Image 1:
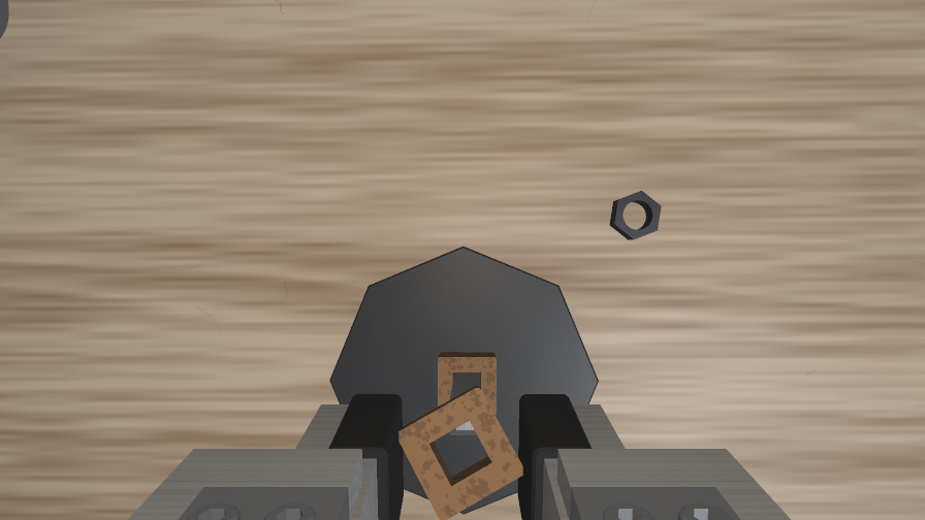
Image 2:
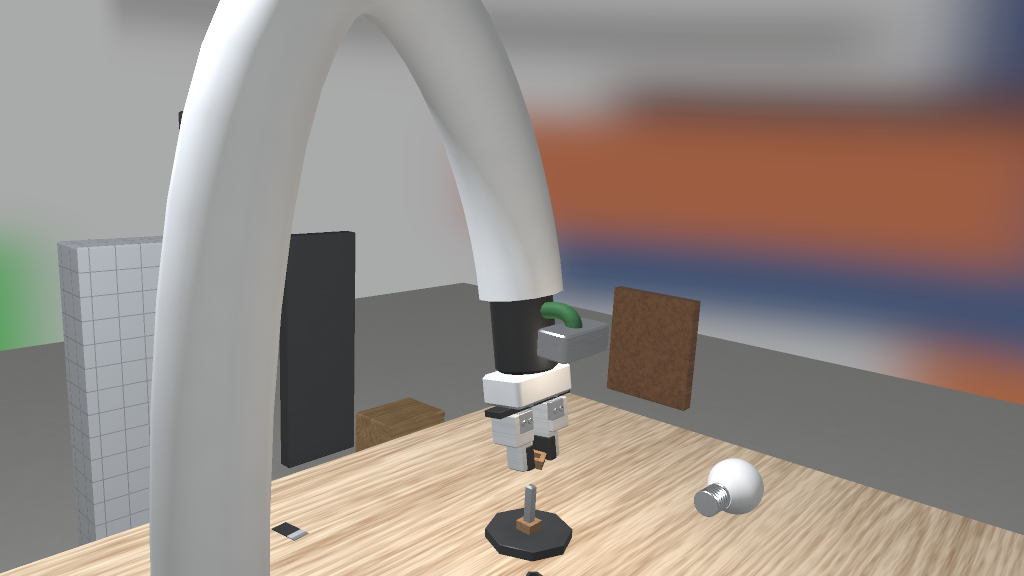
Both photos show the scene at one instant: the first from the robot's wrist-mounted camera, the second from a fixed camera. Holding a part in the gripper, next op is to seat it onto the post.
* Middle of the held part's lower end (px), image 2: [534, 463]
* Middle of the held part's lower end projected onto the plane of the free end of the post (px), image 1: [462, 414]
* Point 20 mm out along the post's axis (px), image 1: [463, 452]
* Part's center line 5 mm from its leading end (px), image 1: [460, 450]
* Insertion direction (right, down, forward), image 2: [-0.05, 0.98, 0.19]
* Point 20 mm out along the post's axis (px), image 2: [532, 464]
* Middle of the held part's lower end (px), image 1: [460, 446]
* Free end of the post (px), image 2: [531, 485]
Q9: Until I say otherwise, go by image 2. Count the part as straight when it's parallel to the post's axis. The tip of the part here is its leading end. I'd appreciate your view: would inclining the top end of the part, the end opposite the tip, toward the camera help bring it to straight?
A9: No
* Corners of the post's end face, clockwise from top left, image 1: [456, 413], [473, 413], [473, 430], [456, 430]
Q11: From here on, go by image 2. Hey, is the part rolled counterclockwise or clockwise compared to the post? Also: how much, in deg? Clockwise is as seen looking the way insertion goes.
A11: Counterclockwise, 29 degrees
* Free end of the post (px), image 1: [465, 421]
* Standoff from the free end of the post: 21 mm
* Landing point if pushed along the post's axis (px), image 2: [532, 485]
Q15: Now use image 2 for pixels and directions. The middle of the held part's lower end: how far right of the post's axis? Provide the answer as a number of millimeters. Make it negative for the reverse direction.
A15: 2
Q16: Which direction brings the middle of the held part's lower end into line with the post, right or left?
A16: Left
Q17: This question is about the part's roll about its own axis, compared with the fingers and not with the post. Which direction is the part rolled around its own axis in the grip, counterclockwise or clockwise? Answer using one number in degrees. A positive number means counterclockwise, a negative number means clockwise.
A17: 29
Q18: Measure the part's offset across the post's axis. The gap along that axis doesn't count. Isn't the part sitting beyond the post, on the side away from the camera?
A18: No
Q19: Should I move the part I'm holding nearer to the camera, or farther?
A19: I should move it farther.
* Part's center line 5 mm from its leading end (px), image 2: [535, 458]
